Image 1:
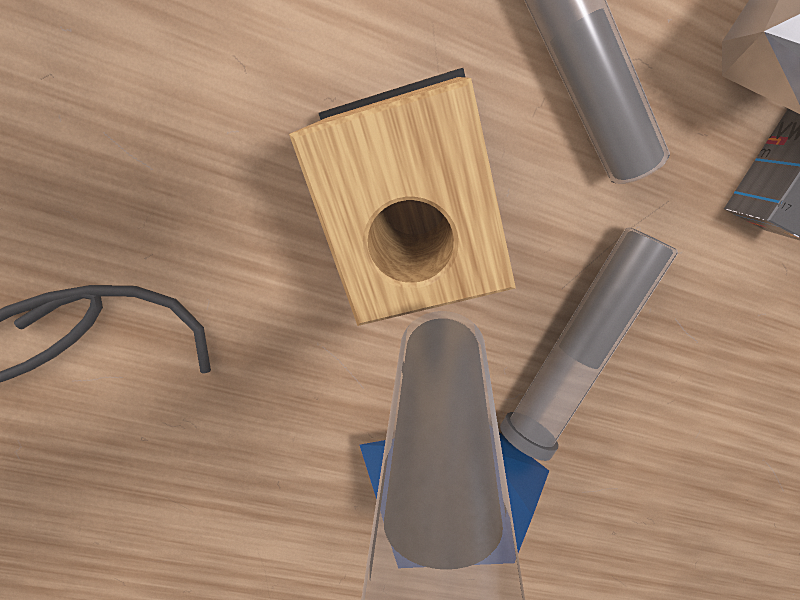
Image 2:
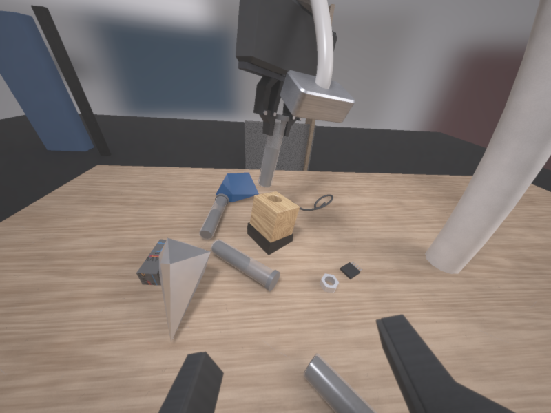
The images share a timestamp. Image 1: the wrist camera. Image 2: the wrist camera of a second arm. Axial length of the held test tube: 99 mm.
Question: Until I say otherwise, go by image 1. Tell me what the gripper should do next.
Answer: Move the held test tube 8 mm left and 24 mm towards the camera. Then slide it straight in.

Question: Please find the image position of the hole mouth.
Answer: (410, 244)

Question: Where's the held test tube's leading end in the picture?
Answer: (442, 347)

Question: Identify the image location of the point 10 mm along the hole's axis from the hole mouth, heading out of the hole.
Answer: (409, 257)

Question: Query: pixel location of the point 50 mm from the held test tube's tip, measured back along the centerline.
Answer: (442, 503)

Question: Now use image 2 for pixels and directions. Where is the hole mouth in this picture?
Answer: (274, 198)

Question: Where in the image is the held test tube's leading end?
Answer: (264, 185)

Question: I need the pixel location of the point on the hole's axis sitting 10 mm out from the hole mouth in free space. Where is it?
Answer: (276, 192)

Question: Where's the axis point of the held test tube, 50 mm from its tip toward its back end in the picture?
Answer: (271, 152)

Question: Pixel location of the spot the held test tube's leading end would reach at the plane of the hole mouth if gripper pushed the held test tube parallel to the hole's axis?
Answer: (263, 191)

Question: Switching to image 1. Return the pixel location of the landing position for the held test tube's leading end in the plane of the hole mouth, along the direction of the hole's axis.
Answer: (441, 328)
